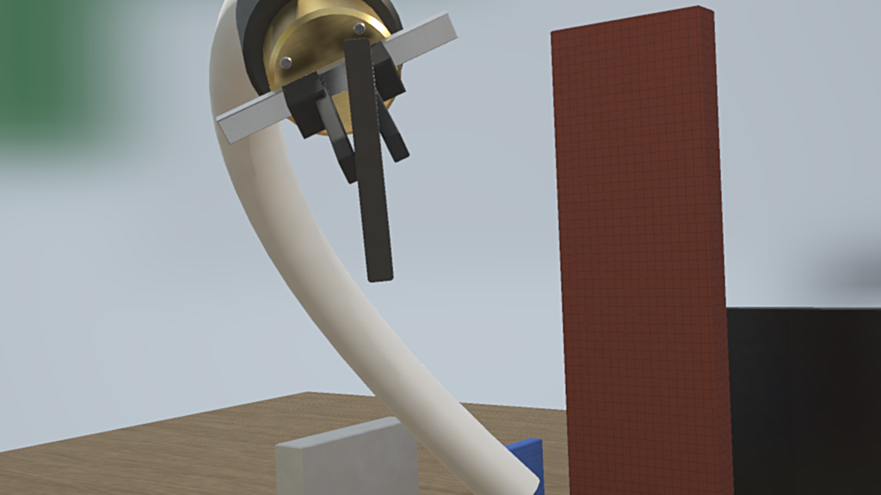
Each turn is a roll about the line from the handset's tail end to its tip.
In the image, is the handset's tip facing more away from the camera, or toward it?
Toward
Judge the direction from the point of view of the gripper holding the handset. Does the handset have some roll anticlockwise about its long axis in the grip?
Yes
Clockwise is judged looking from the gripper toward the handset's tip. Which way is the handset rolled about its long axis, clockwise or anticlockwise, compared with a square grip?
Anticlockwise
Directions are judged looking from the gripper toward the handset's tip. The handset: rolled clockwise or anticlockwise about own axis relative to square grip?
Anticlockwise
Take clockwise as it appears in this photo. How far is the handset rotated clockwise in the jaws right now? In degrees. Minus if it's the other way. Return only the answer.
20
